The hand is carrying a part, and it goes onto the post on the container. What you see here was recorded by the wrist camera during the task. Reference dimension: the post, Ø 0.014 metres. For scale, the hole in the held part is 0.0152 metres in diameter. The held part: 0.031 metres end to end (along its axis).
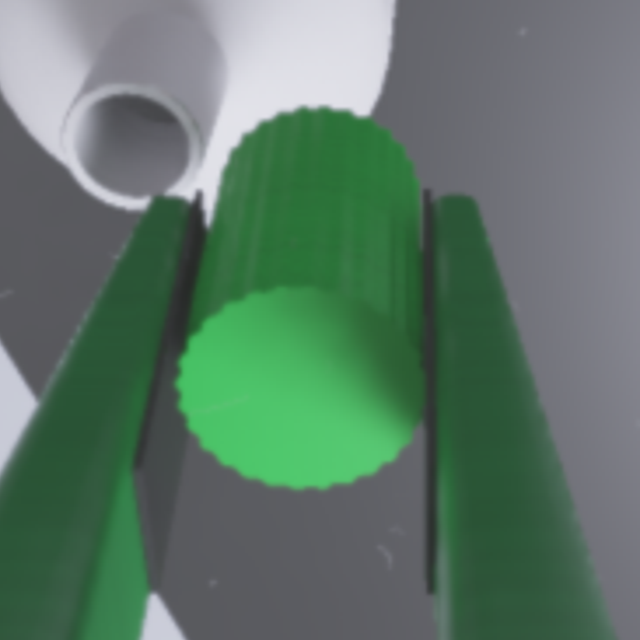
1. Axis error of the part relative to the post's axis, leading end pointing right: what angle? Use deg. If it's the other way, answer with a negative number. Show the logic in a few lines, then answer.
Leading end at [319, 195]
30 mm back along its center line: [303, 380]
If it were straight, that would be at [287, 379]
The difference has a component of 15.5 px right
At about 12.82 px/mm, that's 15.5 / 12.82 = 1.2 mm
Its back end leans asin(1.2 / 30) = 2° that way, so its leading end points left
So: -2
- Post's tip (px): [132, 147]
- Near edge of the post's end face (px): [148, 84]
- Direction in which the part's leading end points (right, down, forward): [-0.01, -0.52, 0.86]
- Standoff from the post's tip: 4.4 mm
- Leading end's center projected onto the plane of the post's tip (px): [323, 174]
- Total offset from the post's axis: 18.7 mm
